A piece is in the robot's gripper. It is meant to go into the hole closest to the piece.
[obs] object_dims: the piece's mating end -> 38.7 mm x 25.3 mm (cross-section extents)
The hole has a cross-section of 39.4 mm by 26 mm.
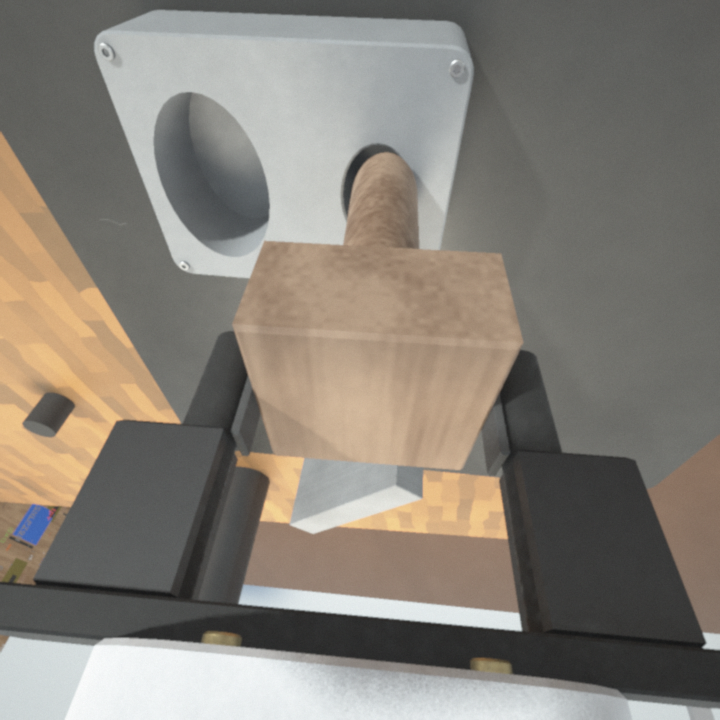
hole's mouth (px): (375, 198)
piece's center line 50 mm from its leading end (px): (378, 290)
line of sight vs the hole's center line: 28°
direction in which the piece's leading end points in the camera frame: [0.08, -0.76, 0.65]
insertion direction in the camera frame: [0.12, -0.73, 0.67]
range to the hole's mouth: 16.9 cm
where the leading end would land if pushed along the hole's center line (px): (384, 200)
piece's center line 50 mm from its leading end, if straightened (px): (372, 286)

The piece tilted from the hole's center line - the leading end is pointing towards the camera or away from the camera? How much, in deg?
towards, 1°

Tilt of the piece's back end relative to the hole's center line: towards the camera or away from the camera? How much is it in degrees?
away, 1°
